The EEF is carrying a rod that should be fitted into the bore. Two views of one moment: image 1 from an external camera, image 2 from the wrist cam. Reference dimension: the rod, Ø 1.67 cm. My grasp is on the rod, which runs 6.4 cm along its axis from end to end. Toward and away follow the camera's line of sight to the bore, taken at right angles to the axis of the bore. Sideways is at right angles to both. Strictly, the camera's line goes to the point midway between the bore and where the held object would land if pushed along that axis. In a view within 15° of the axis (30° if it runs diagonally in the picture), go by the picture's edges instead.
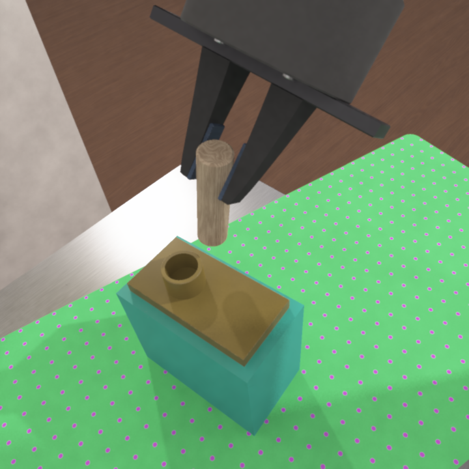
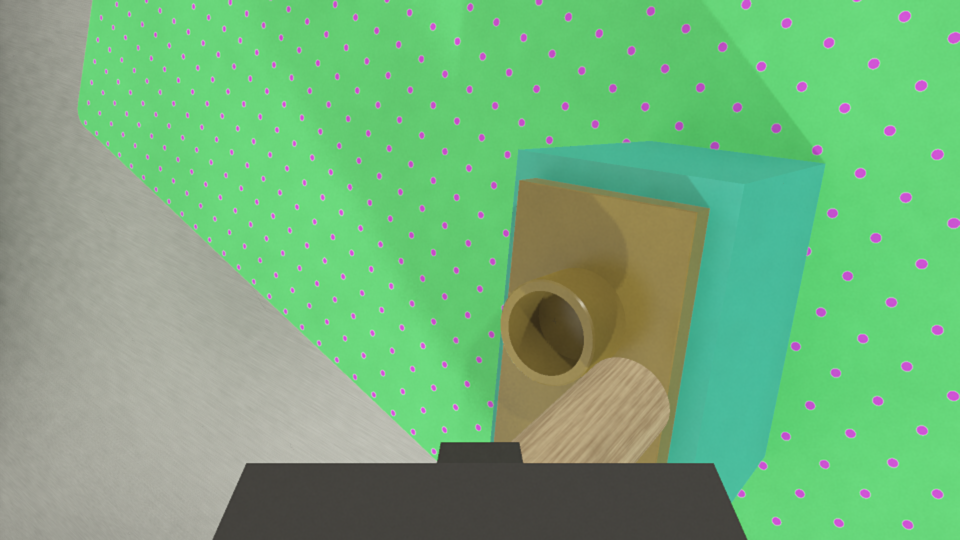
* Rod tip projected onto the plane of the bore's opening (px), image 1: (213, 242)
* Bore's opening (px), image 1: (181, 266)

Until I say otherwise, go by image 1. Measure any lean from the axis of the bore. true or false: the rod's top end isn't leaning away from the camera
true

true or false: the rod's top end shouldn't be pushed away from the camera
false
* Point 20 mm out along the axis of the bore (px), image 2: (490, 359)
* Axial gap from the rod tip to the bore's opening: 6.6 mm
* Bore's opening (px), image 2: (544, 333)
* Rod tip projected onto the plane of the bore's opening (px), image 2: (643, 385)
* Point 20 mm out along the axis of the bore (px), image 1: (174, 242)

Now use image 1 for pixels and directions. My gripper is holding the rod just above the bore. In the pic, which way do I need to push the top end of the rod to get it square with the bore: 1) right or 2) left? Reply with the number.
2

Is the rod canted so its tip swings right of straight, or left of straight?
Left
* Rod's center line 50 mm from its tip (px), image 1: (214, 173)

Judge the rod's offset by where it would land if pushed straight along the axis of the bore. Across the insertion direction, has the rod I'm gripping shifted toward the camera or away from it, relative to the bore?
It has shifted away from the camera.

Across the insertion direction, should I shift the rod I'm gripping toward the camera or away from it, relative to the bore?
I should shift it toward the camera.
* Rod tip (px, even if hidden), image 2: (629, 395)
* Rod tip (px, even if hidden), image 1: (212, 235)
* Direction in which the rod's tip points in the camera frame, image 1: [-0.07, 0.57, 0.82]
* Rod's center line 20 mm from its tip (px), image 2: (576, 451)

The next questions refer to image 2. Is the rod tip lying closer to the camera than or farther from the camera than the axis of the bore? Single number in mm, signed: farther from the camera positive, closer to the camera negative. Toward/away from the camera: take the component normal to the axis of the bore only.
-13.7

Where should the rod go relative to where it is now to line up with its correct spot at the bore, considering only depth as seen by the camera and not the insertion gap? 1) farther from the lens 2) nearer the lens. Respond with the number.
1
